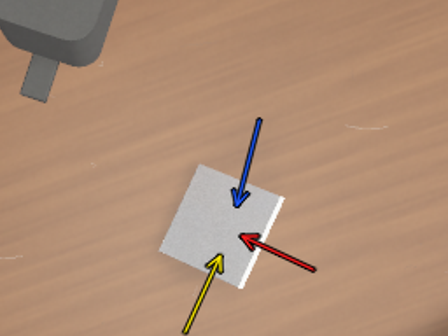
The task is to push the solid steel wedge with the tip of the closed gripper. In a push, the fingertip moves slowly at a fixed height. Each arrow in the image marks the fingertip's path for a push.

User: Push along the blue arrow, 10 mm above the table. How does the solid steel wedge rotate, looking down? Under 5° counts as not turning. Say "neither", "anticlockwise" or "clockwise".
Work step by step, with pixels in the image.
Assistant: The push goes from (259, 119) to (237, 205).
In the image, it goes mostly down.
The center of mass is at (230, 230).
The push's line passes through the center of mass.
Pushing down, through the center of mass, slides it with almost no turn.
Answer: neither
